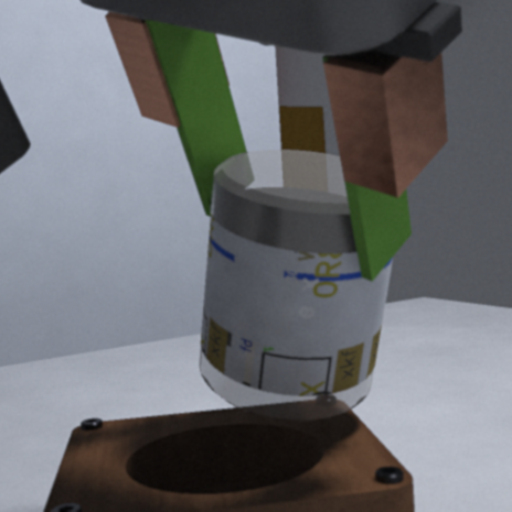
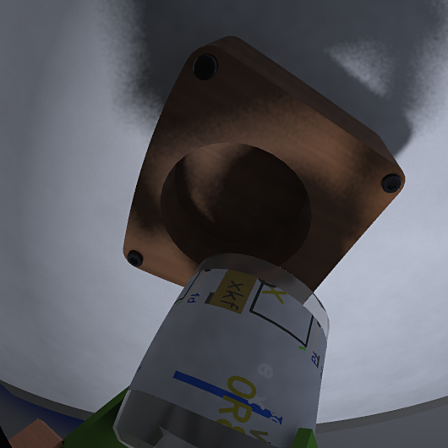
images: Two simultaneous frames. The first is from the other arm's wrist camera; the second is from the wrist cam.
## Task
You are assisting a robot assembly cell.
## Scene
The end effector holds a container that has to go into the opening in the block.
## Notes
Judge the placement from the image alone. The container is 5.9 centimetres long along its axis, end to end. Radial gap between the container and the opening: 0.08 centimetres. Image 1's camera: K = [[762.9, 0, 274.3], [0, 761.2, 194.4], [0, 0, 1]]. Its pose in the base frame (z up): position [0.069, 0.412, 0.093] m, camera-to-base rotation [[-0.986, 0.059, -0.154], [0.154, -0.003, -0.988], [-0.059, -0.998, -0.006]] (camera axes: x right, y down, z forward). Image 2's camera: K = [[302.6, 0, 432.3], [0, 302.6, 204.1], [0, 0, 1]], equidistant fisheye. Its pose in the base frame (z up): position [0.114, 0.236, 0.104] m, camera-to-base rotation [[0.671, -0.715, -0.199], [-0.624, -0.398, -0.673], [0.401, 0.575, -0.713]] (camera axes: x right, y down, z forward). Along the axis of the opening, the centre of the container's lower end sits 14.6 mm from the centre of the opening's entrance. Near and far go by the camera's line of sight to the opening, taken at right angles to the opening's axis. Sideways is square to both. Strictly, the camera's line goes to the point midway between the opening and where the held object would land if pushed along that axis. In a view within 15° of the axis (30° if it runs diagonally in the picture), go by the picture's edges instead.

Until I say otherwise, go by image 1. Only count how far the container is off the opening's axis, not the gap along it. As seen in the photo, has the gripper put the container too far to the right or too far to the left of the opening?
It has put it too far to the right.

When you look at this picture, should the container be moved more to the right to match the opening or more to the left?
left

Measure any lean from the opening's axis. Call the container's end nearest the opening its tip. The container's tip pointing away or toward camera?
away

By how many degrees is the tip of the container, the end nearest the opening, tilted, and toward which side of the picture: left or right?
8° to the left

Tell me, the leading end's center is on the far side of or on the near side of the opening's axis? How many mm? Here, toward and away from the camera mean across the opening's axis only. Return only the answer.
Far side, 19.6 mm

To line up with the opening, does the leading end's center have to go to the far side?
No
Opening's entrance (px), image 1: (225, 454)
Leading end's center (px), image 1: (285, 373)
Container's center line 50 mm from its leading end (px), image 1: (305, 205)
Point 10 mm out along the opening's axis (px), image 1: (223, 415)
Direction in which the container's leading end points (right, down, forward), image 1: [-0.10, 0.94, 0.31]
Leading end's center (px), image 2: (259, 307)
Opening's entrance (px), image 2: (234, 218)
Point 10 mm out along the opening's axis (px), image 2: (231, 240)
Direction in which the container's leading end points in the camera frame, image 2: [-0.10, -0.48, 0.87]
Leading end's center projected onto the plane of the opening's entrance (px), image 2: (258, 274)
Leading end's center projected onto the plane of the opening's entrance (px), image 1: (288, 426)
